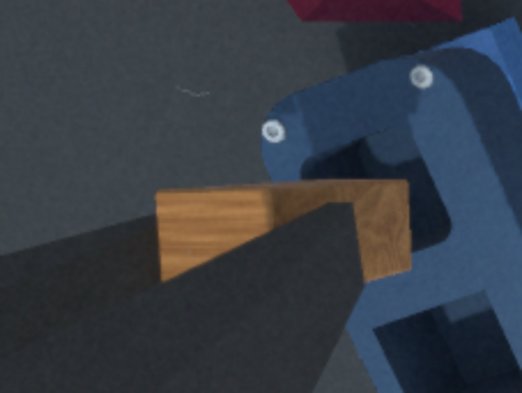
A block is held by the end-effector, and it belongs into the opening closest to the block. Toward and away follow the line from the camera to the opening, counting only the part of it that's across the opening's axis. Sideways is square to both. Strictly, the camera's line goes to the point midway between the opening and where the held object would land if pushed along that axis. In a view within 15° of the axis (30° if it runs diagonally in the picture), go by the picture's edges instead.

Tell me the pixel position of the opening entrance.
[376, 200]
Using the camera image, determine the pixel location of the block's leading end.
[365, 225]
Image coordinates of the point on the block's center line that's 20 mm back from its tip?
[308, 234]
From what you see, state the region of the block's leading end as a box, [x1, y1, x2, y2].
[320, 181, 410, 268]
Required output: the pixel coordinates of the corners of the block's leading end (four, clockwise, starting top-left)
[320, 181], [406, 181], [410, 268], [325, 268]
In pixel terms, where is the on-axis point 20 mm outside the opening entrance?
[329, 223]
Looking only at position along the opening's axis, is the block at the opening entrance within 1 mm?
no
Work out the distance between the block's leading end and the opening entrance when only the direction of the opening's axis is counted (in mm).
8.3 mm
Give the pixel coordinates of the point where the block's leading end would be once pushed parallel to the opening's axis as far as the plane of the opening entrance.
[383, 215]
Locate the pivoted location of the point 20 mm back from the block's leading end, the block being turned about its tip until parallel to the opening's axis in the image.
[315, 252]
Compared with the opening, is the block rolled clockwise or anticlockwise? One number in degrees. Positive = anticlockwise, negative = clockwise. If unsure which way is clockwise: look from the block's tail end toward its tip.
-19
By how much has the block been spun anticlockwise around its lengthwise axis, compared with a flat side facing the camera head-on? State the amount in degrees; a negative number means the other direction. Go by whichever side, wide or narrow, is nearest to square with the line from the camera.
-9
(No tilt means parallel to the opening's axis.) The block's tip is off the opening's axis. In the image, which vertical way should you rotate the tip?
Up
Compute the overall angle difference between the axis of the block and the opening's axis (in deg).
10°
